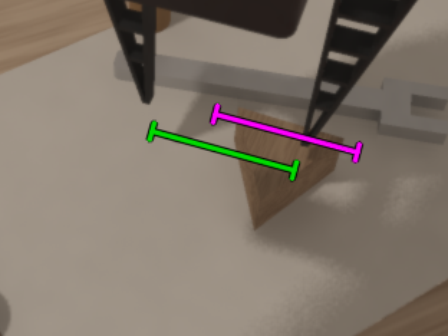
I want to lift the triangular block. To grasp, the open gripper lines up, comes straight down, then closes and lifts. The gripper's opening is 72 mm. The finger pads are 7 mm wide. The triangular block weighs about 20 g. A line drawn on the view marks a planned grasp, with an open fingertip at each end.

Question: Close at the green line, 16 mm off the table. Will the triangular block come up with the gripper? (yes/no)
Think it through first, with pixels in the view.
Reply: Open fingertips: (152, 131) and (294, 170)
Way in: a finger hits the triangular block at (303, 166).
Answer: no
